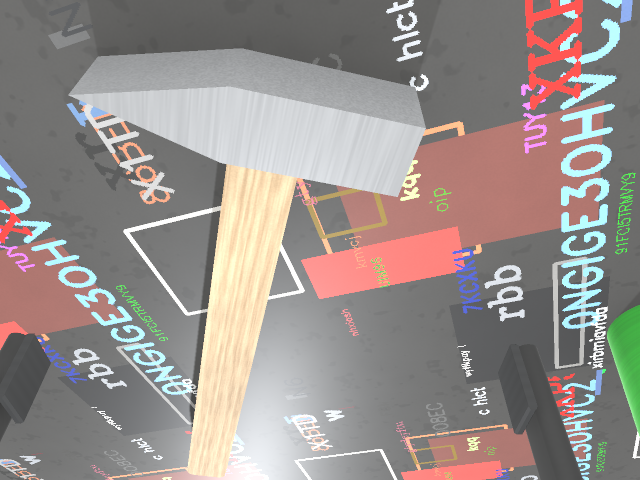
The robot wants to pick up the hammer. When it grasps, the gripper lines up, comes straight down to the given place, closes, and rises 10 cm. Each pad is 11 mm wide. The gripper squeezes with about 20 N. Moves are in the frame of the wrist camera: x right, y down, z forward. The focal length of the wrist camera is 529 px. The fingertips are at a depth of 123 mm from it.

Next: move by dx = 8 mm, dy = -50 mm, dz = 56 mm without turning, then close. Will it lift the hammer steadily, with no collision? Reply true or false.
true

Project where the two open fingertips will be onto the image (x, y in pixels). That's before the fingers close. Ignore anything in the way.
(155, 166) and (470, 174)

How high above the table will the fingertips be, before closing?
17 mm

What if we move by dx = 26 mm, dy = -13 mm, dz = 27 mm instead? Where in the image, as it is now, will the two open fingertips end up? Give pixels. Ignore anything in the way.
(185, 283) and (562, 292)

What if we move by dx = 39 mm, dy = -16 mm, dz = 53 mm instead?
(245, 267) and (566, 274)
